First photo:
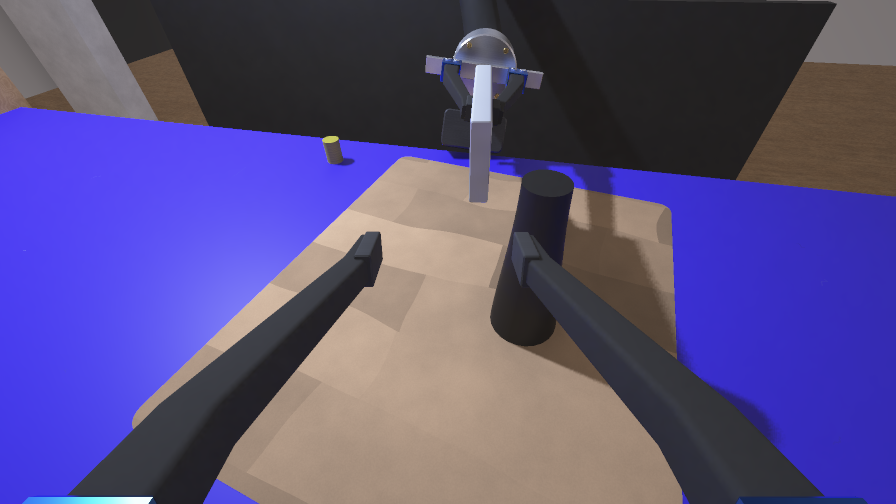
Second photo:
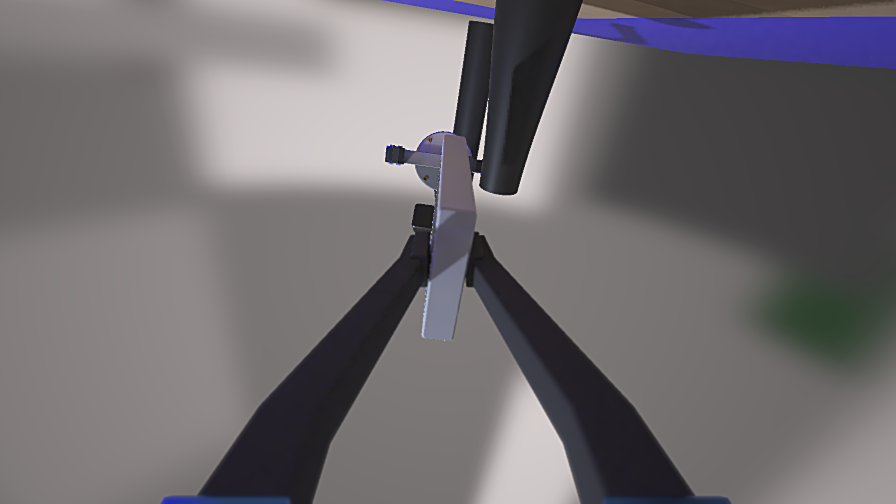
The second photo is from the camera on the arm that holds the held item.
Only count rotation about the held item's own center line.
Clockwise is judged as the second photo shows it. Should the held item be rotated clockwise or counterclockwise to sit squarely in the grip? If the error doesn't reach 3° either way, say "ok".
counterclockwise
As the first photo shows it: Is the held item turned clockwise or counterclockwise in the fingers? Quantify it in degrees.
counterclockwise, 8°
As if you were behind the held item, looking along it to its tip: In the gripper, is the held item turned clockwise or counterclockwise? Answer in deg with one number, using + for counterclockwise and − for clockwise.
-8
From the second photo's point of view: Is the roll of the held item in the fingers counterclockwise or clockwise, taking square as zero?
clockwise
